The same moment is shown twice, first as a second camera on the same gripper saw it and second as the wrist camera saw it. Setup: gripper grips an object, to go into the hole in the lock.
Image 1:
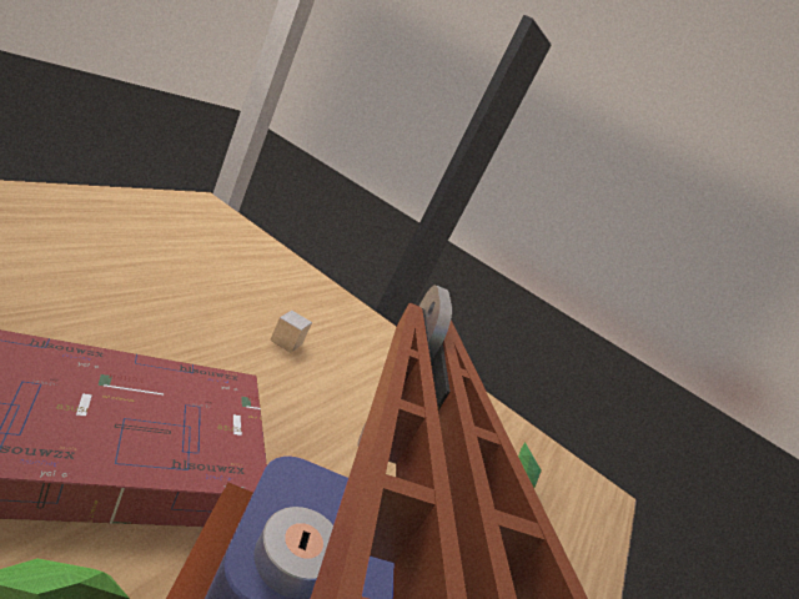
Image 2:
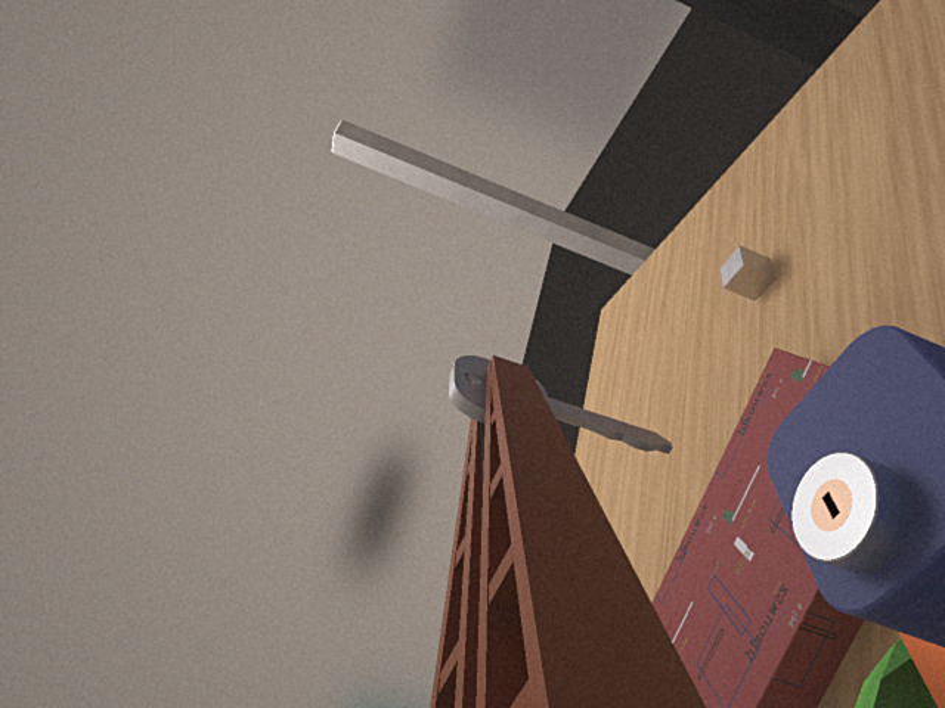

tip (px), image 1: (361, 444)
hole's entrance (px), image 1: (304, 540)
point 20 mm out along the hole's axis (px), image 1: (329, 494)
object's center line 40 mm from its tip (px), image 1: (425, 330)
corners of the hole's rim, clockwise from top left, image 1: (303, 530), (310, 533), (305, 551), (297, 548)
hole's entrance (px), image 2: (830, 505)
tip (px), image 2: (669, 448)
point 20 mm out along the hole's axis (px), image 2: (753, 476)
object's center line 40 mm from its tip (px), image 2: (497, 392)
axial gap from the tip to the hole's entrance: 42.0 mm
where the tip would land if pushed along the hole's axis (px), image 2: (837, 510)
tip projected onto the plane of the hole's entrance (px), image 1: (304, 547)
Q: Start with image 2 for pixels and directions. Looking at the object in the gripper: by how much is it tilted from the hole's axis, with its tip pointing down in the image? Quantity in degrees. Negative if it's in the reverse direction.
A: -2
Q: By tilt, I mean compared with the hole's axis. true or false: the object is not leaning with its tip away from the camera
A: false
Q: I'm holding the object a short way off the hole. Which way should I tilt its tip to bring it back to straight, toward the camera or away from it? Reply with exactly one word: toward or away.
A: toward
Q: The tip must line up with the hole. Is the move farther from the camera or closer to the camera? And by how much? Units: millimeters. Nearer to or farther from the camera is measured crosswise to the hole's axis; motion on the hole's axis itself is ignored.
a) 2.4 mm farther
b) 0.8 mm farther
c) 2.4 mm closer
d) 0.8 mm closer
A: a
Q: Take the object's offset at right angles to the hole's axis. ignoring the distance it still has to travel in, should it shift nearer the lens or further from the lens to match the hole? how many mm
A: further from the lens, 2.4 mm
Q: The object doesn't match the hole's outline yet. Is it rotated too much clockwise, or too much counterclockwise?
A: It's rotated too much counterclockwise.
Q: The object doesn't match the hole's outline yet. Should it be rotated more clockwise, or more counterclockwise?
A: It should be rotated more clockwise.
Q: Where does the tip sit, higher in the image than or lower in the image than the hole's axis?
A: lower
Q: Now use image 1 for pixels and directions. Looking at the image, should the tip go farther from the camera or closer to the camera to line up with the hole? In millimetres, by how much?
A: farther, 2.2 mm
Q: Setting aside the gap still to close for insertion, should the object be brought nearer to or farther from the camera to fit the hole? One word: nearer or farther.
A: farther
